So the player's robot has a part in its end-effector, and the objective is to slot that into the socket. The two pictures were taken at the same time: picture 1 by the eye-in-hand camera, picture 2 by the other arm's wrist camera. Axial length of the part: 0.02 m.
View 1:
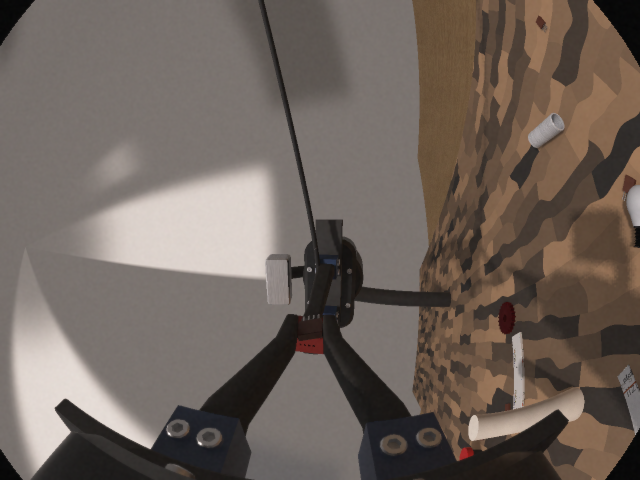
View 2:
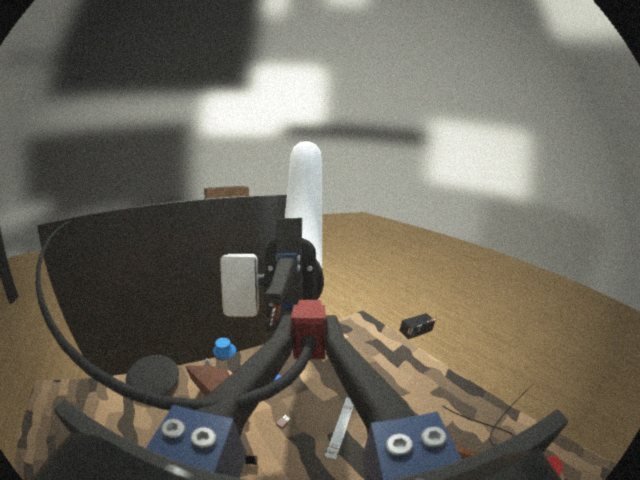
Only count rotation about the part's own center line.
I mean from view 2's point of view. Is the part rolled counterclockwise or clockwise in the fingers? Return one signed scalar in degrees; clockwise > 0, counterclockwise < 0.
12
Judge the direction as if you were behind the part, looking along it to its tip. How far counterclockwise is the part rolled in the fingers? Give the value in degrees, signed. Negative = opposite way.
12
